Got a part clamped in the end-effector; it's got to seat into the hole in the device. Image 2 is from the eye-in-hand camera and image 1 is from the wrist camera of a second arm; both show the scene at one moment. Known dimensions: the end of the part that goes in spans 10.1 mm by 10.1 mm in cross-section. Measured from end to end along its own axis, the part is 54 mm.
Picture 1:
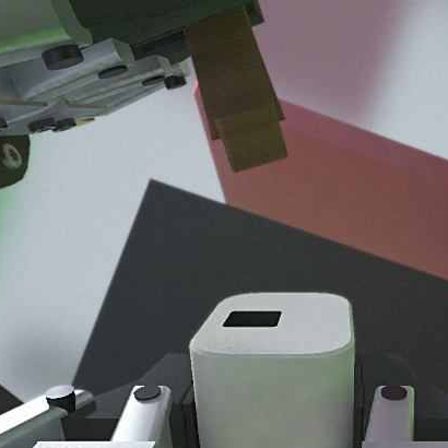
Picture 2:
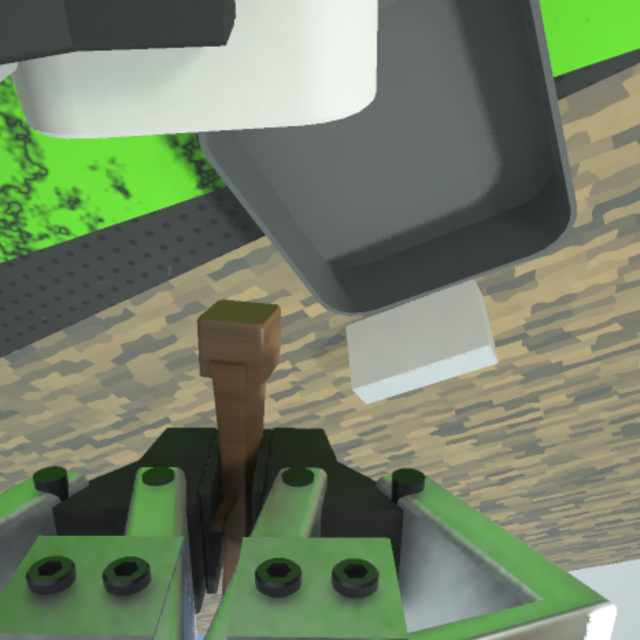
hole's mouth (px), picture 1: (253,318)
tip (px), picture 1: (259,164)
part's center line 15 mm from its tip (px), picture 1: (230,73)
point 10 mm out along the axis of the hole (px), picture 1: (250,268)
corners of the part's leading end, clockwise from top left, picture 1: (232,170), (281,155), (288,157), (234,173)
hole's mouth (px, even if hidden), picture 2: (200,106)
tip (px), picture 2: (240,311)
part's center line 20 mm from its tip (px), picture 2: (242,432)
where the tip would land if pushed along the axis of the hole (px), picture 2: (210,98)
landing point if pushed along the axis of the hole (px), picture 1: (266,317)
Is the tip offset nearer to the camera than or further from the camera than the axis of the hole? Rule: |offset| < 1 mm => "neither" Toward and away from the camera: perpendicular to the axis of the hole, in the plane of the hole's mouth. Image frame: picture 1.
neither
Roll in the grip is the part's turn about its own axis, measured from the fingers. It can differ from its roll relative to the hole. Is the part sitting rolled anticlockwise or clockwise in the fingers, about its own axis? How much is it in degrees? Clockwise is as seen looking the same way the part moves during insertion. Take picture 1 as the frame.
12.3° anticlockwise
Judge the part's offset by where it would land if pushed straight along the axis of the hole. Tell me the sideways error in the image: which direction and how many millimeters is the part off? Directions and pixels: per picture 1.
Right, 2.6 mm
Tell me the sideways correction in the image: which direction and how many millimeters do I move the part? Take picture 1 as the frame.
Left, 2.6 mm
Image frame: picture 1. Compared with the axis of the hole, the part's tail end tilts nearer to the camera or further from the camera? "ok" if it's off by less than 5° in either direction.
ok
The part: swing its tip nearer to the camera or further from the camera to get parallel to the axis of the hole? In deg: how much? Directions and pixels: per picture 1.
2.3° nearer
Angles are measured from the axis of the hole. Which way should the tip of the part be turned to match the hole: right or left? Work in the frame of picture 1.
Left
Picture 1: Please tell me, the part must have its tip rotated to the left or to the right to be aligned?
To the left.
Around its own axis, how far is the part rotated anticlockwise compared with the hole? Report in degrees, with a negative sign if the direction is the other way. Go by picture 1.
12.6
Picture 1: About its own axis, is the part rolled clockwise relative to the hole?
no
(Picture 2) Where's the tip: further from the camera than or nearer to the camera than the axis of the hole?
further
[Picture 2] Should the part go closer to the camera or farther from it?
Closer
